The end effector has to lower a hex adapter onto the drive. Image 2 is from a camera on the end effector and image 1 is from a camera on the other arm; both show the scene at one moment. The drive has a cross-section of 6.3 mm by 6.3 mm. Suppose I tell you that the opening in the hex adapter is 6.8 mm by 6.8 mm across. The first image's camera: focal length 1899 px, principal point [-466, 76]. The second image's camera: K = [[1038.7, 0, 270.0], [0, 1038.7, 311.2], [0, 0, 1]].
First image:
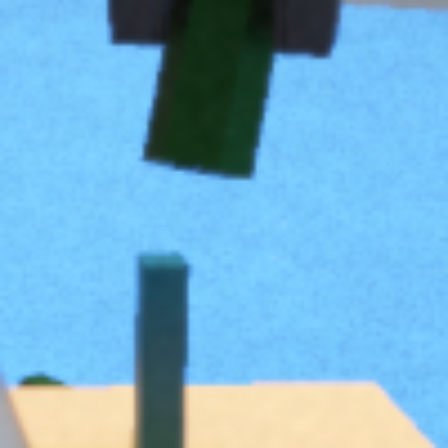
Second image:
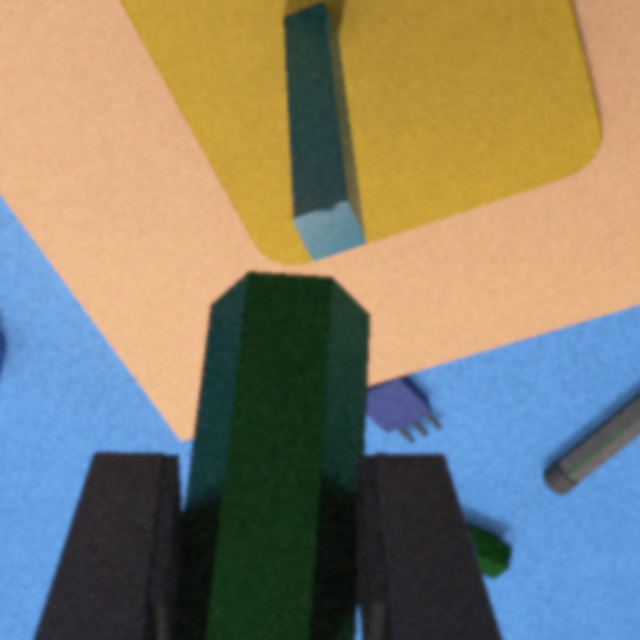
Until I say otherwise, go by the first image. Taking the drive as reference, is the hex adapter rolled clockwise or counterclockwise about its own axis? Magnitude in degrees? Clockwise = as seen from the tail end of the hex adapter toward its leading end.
23° clockwise

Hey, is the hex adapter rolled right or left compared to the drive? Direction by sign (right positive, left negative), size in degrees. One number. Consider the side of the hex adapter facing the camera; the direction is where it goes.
-23

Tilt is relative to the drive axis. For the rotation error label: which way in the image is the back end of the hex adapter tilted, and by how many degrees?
Right, 9°

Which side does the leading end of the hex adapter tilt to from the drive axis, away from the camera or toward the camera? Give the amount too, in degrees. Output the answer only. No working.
19° toward

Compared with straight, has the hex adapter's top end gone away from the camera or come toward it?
Away

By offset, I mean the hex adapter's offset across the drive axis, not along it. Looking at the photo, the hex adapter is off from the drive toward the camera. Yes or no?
Yes

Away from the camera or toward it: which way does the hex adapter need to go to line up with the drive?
away
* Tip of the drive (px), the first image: [162, 258]
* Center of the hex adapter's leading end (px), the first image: [196, 170]
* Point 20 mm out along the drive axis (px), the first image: [165, 127]
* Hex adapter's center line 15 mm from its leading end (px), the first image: [215, 69]
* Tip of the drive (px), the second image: [329, 232]
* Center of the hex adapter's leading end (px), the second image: [290, 307]
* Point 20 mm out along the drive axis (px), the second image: [341, 362]
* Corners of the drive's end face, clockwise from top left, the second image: [291, 219], [347, 200], [367, 244], [313, 262]
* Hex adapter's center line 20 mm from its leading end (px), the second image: [272, 508]
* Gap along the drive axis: 14.4 mm
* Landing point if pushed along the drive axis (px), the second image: [286, 217]
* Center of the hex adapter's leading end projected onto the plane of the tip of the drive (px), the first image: [193, 266]

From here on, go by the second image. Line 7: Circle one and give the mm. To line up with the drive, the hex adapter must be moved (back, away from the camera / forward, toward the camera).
Back, away from the camera, 2.4 mm

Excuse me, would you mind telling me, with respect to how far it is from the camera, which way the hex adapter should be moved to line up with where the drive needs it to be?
Farther from the camera
